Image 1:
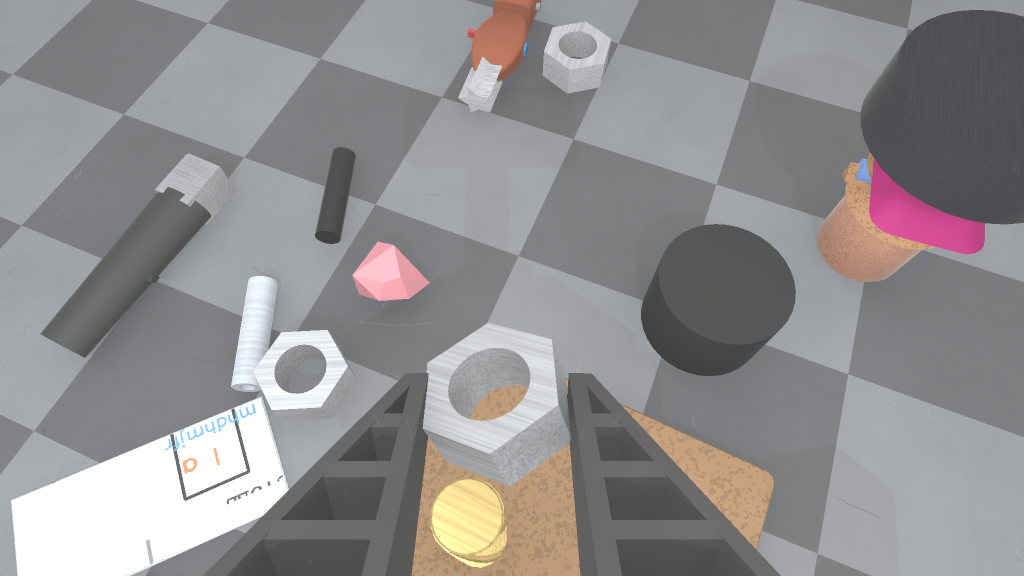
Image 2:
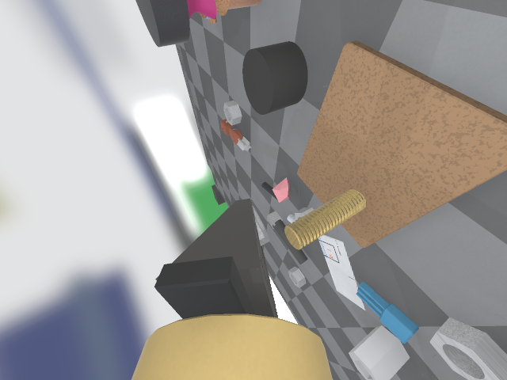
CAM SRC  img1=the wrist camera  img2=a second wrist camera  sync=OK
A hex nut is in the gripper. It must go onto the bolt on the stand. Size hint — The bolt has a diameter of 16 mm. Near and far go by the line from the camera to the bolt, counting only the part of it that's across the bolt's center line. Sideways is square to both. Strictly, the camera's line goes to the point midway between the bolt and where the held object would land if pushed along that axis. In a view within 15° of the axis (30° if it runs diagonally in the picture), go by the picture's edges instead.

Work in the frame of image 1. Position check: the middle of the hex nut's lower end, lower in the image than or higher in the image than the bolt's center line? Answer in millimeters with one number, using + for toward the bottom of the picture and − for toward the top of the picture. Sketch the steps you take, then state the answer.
Leading end at [507, 418], bolt at [466, 515]
Gap along the axis ≈ 11.1 mm
Pushed straight on, it lands at [507, 431]
Its miss has a component of 83.7 px toward the top of the picture
Scale that way ≈ 4.79 px/mm
Offset = 83.7 / 4.79 = 17.5 mm
So: -17.5
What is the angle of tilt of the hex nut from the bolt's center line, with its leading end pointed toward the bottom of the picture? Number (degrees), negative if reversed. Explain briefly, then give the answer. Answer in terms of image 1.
Leading end at [507, 418]
10 mm back along its center line: [494, 392]
If it were straight, that would be at [507, 405]
The difference has a component of 13.5 px toward the top of the picture
At about 5.08 px/mm, that's 13.5 / 5.08 = 2.7 mm
Its rear end leans asin(2.7 / 10) = 16° that way, so its leading end points toward the bottom of the picture
So: 16
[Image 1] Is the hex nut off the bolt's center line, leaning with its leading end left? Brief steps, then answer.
Leading end at [507, 418]
10 mm back along its center line: [494, 392]
If it were straight, that would be at [507, 405]
The difference has a component of 13.3 px left
At about 5.21 px/mm, that's 13.3 / 5.21 = 2.6 mm
Its rear end leans asin(2.6 / 10) = 15° that way, so its leading end points right
So: no
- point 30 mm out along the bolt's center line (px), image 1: [454, 494]
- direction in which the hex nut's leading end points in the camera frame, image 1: [0.26, 0.66, 0.71]
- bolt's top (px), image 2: [291, 238]
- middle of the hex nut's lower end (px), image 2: [258, 220]
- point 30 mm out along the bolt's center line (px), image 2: [248, 264]
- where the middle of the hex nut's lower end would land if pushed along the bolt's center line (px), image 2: [273, 212]
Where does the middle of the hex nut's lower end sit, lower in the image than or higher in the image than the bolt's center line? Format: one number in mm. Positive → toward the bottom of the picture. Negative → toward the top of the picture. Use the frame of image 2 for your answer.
-18.8
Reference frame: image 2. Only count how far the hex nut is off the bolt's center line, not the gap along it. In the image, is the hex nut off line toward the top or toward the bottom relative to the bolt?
Toward the top
